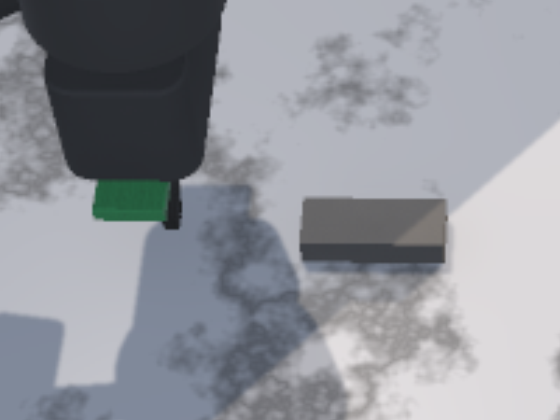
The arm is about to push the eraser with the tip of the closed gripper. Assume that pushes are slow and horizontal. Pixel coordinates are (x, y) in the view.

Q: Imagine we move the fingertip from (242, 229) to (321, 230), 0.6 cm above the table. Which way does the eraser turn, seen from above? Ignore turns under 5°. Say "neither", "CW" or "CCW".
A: neither
